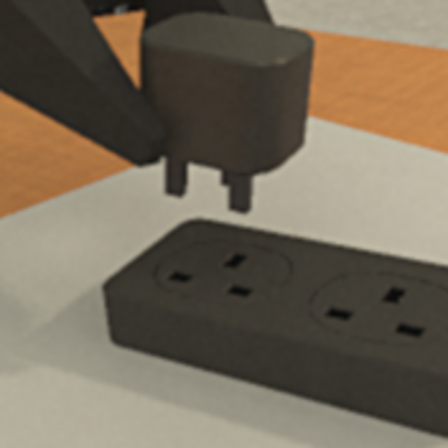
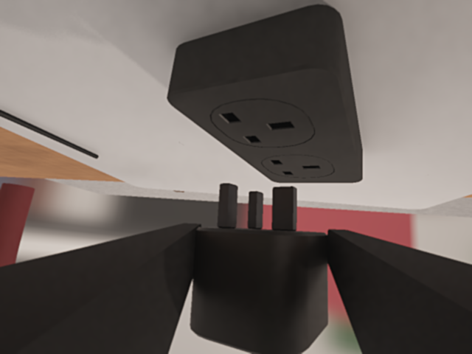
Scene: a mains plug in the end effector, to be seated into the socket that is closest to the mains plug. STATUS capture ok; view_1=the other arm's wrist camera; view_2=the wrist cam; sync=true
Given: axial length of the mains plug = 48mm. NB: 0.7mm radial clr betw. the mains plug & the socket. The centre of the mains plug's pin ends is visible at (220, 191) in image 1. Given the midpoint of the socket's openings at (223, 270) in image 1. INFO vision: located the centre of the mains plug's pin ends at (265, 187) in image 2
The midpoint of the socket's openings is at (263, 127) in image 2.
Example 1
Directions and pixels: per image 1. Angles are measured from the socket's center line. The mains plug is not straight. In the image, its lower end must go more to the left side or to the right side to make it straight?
right
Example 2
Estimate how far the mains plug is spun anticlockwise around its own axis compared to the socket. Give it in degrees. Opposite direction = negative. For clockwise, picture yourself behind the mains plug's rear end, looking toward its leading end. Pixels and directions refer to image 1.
3.6
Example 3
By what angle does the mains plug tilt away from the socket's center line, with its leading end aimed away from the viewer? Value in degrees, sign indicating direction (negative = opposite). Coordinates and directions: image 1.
1.6
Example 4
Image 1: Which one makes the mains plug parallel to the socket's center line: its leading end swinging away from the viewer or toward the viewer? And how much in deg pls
Toward, 1.6°
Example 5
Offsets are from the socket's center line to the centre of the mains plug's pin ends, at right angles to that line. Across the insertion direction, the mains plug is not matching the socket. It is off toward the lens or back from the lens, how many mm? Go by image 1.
Back from the lens, 4.6 mm.
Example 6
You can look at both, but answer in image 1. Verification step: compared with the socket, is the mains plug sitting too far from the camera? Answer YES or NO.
YES
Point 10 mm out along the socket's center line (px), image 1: (221, 242)
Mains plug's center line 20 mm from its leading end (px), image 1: (223, 130)
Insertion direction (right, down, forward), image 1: [0.05, 0.83, 0.56]
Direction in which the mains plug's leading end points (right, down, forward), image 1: [-0.04, 0.81, 0.58]
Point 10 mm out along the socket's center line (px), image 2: (260, 150)
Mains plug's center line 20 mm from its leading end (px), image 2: (264, 241)
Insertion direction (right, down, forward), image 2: [0.11, -0.96, 0.24]
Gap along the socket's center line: 25.7 mm
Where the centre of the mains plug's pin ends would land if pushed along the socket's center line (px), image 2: (271, 124)
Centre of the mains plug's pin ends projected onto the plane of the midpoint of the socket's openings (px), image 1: (224, 263)
